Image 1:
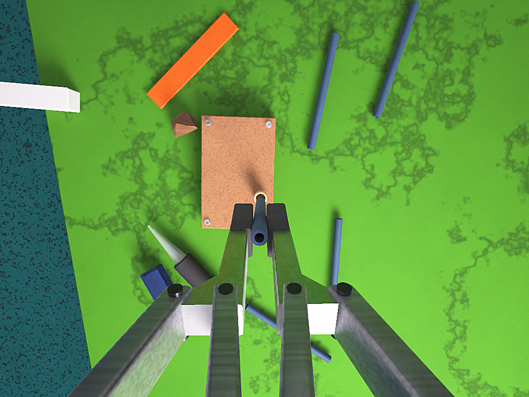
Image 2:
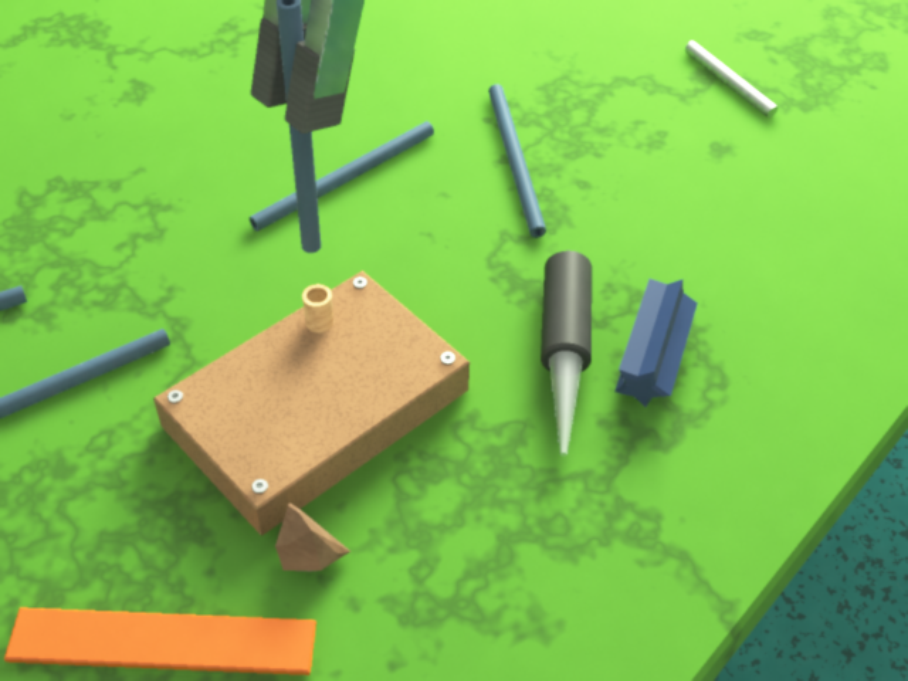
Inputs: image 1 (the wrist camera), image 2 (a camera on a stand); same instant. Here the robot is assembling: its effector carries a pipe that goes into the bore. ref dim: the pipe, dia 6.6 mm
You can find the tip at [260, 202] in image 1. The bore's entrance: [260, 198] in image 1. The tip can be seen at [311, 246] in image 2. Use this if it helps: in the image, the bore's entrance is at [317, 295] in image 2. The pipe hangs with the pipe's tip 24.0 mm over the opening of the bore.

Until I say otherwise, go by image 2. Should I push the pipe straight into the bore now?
Yes. It's lined up and straight, so slide it straight in.
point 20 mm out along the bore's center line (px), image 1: [260, 202]
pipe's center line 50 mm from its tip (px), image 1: [260, 216]
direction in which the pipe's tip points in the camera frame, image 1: [-0.01, -0.13, 0.99]
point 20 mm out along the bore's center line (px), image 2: [312, 254]
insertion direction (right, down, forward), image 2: [-0.01, 0.65, 0.76]
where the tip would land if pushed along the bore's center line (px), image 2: [316, 295]
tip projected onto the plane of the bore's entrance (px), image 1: [260, 198]
